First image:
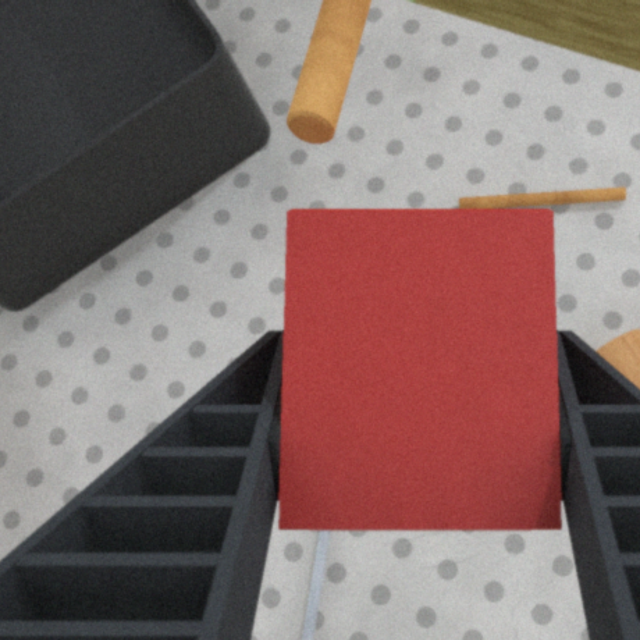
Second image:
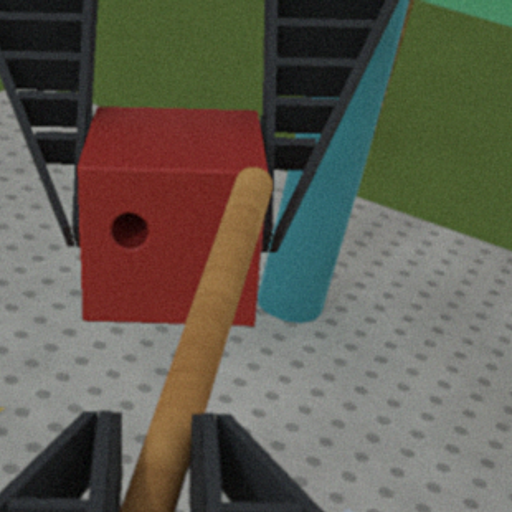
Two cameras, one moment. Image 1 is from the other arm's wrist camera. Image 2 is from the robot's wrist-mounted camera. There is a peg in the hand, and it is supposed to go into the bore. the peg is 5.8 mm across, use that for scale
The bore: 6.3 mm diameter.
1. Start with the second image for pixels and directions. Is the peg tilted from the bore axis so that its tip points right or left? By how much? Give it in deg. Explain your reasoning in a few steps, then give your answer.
Tip at [254, 183]
50 mm back along its center line: [186, 391]
If it were straight, that would be at [273, 328]
The difference has a component of 82.3 px left
At about 8.55 px/mm, that's 82.3 / 8.55 = 9.6 mm
Its tail end leans asin(9.6 / 50) = 11° that way, so its tip points right
Answer: 11° right
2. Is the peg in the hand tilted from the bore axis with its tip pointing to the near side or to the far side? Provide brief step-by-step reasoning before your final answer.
Tip at [254, 183]
50 mm back along its center line: [186, 391]
If it were straight, that would be at [273, 328]
The difference has a component of 72.4 px to the far side
At about 7.58 px/mm, that's 72.4 / 7.58 = 9.6 mm
Its tail end leans asin(9.6 / 50) = 11° that way, so its tip points to the near side
Answer: near side
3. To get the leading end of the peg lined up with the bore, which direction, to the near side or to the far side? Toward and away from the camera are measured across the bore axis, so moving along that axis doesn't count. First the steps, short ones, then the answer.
The second image: tip at [254, 183], bore at [129, 231]
The first image: tip at [309, 130], bore at [474, 239]
Let g be the gap along the axis, d the offset away from the second image's camera, and s the offset to the right in the second image
s ≈ 20.0 mm
In the second image it looks -10.5 mm out along the axis: 0.36 g + 0.92 d - 0.15 s = -10.5
In the first image it looks 13.0 mm out along the axis: 0.94 g - 0.34 d + 0.02 s = 13.0
Solving: g = 9.2 mm, d = -11.7 mm
Answer: far side
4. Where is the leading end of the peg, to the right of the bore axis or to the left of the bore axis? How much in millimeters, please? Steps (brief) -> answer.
Tip at [254, 183], bore at [129, 231]
Gap along the axis ≈ 9.1 mm
Pushed straight in, it lands at [252, 164]
Its miss has a component of 120.5 px right
Scale that way ≈ 6.03 px/mm
Offset = 120.5 / 6.03 = 20.0 mm
Answer: 20.0 mm right
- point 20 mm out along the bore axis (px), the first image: [472, 95]
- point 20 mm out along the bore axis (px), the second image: [121, 280]
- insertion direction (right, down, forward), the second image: [0.04, -0.57, 0.82]
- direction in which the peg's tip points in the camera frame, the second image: [0.23, -0.70, 0.67]
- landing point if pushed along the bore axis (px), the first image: [308, 203]
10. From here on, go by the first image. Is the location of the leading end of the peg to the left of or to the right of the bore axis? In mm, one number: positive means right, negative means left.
-20.3
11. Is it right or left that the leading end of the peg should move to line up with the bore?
right
